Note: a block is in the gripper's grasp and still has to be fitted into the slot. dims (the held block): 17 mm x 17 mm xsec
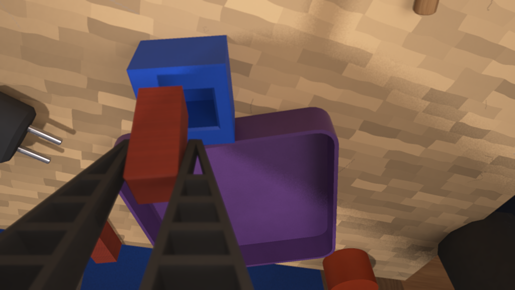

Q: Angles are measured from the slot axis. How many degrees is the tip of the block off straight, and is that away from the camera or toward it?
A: 7.8°, toward the camera

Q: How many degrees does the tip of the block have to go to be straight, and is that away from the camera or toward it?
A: 7.8°, away from the camera

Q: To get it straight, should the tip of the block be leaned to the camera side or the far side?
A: Lean it 7.8° to the far side.

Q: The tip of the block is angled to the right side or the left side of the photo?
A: It is angled to the left side.

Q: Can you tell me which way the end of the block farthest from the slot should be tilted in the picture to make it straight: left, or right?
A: Left

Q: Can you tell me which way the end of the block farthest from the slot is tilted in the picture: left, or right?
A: Right

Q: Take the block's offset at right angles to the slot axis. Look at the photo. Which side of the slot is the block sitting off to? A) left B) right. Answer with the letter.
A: A

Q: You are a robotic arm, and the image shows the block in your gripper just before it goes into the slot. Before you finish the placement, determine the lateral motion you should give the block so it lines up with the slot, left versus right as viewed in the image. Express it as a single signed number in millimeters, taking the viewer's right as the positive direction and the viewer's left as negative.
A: +12.4 mm

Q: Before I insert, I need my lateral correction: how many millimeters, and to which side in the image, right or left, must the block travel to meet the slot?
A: 12.4 mm, right

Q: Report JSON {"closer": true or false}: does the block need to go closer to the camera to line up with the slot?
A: {"closer": false}

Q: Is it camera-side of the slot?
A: Yes.
